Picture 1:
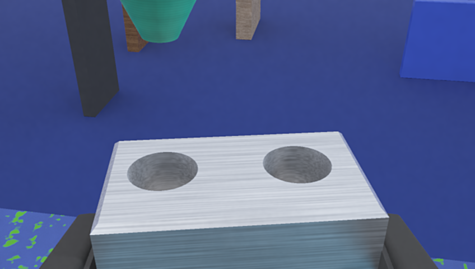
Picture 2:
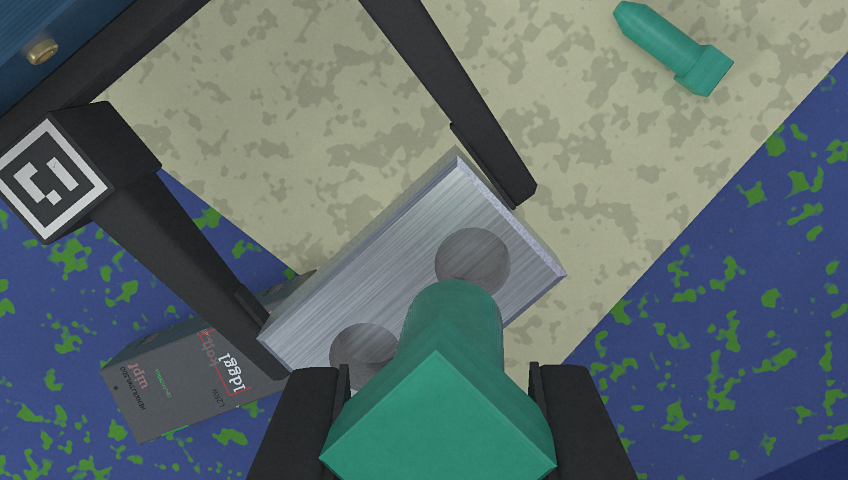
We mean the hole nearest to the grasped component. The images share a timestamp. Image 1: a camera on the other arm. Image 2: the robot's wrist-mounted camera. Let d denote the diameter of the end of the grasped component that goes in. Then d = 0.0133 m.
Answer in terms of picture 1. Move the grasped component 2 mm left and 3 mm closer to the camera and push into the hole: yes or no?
No. That move goes the wrong way. Swing the grasped component's tail end 2 degrees left and 3 degrees farther from the camera, pivoting on its tip. Move the grasped component 2 mm left and 3 mm farther from the camera. Then guide it straight in.
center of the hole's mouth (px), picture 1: [162, 170]
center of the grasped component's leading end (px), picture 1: [159, 36]
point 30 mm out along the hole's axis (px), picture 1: [147, 13]
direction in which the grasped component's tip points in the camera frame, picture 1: [-0.05, 0.84, 0.54]
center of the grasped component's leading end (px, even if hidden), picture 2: [456, 307]
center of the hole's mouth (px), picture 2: [472, 264]
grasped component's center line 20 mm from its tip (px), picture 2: [449, 359]
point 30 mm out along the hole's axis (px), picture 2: [481, 321]
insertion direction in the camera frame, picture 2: [0.01, -0.25, 0.97]
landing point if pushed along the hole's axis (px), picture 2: [452, 258]
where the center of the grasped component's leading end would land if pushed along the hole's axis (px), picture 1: [172, 179]
